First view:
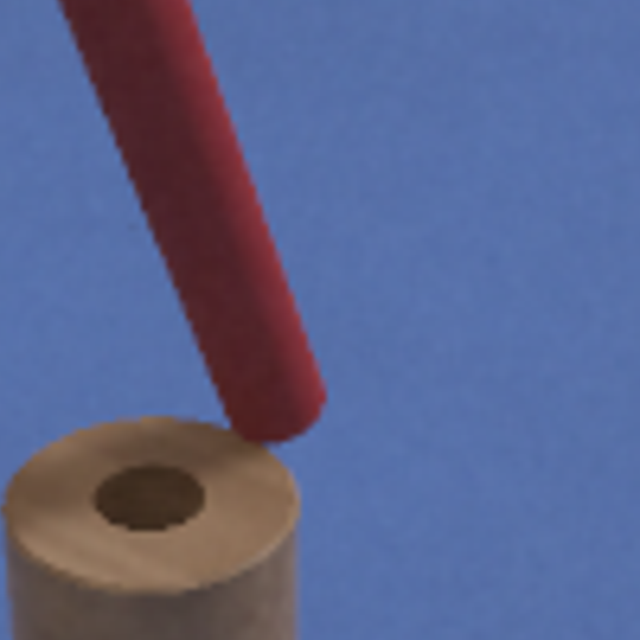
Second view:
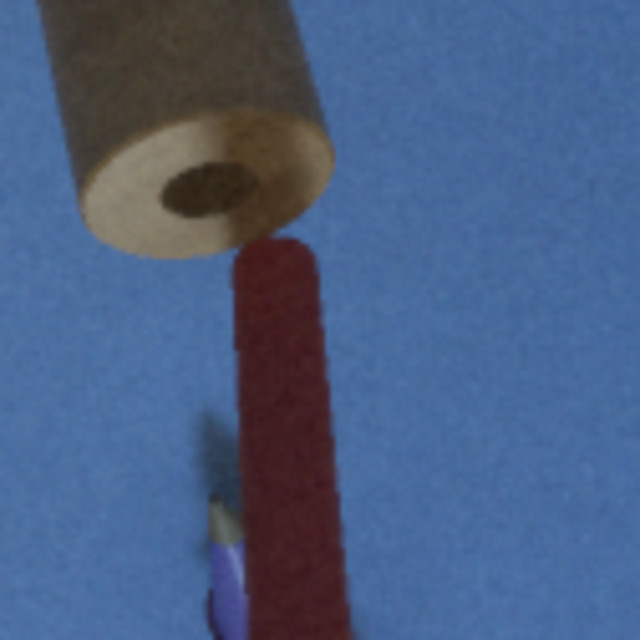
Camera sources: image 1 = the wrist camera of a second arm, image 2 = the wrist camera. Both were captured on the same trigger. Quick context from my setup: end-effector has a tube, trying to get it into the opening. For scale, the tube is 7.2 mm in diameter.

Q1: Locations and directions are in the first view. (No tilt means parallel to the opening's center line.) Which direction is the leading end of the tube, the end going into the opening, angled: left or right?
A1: right

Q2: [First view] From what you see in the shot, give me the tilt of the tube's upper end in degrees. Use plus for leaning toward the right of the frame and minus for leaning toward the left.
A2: -14°

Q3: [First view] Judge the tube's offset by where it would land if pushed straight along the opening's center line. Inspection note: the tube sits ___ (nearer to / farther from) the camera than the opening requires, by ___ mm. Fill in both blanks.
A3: Farther from, 9 mm

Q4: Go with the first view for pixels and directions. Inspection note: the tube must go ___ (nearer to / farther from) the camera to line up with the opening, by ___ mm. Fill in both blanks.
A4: Nearer to, 9 mm

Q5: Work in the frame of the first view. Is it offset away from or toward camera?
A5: Away

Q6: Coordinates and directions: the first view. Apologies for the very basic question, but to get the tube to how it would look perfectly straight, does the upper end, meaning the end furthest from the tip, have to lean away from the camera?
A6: Yes

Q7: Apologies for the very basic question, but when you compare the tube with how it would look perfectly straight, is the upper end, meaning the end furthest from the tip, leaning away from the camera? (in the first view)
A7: No

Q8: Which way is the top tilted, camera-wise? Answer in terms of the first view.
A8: Toward the camera.

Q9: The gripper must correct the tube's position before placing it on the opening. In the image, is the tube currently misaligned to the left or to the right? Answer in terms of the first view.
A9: To the right
